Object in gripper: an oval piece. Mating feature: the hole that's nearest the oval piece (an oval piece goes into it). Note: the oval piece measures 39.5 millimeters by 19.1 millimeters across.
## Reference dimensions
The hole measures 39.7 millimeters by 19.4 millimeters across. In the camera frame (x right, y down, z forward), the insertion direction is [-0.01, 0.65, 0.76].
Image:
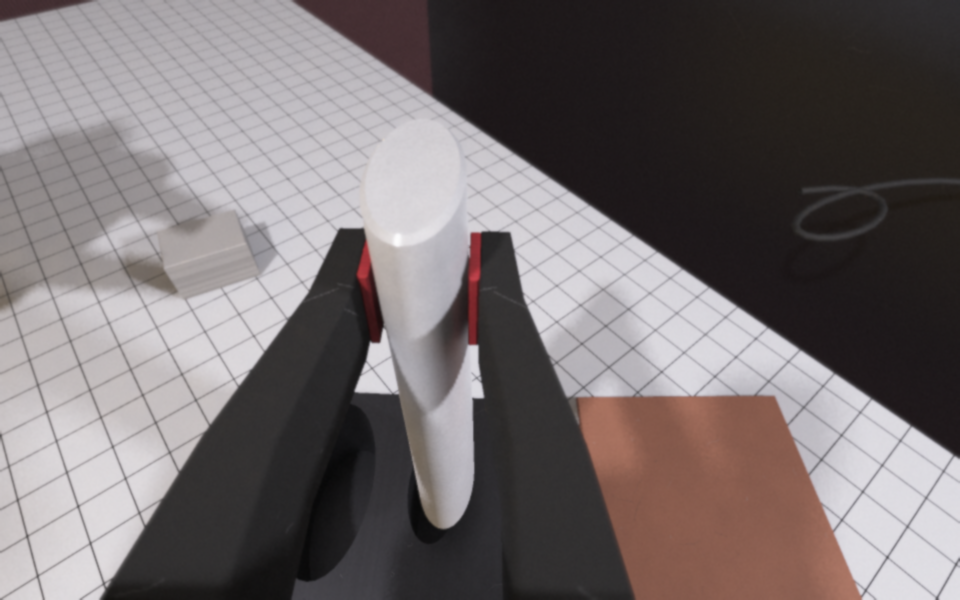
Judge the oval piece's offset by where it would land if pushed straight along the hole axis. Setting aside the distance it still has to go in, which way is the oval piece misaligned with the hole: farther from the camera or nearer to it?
Nearer
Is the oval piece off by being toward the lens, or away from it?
Toward the lens, 1.2 mm.
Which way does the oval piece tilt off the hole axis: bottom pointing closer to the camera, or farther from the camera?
Closer
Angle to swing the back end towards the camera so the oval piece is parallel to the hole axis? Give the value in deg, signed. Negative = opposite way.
+3
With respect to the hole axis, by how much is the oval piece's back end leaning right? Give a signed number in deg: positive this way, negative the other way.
-1
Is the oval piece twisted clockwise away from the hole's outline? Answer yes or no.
No
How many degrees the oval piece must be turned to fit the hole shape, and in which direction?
2° clockwise
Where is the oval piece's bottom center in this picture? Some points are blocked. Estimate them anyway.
[446, 472]
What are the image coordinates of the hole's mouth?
[434, 488]
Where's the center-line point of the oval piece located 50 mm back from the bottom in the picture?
[438, 394]
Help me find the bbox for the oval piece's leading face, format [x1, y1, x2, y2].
[422, 426, 470, 525]
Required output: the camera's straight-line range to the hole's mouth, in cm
21.1 cm
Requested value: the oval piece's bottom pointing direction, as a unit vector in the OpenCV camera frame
[0.00, 0.68, 0.73]
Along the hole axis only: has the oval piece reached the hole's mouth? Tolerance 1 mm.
No
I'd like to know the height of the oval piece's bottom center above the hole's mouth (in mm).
16.0 mm
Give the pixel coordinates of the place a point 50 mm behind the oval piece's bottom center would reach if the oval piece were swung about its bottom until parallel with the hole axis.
[440, 401]
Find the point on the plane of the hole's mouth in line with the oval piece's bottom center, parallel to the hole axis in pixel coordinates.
[448, 489]
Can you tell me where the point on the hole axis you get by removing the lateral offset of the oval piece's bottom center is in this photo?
[431, 471]
